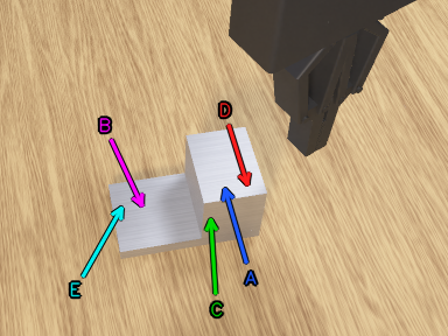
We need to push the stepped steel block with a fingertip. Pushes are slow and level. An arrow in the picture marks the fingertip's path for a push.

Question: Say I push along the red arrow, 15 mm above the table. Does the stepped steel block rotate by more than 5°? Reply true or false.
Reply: true
